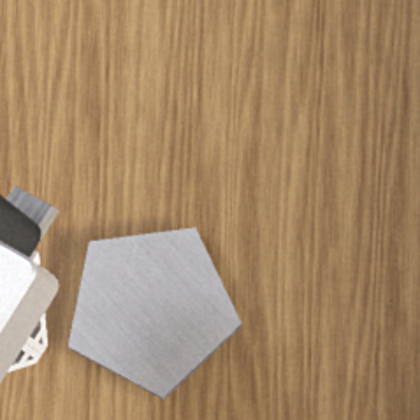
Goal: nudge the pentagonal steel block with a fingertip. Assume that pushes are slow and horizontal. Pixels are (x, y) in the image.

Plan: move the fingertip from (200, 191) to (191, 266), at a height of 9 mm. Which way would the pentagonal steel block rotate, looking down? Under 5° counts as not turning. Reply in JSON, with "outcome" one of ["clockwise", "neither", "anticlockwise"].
{"outcome": "clockwise"}
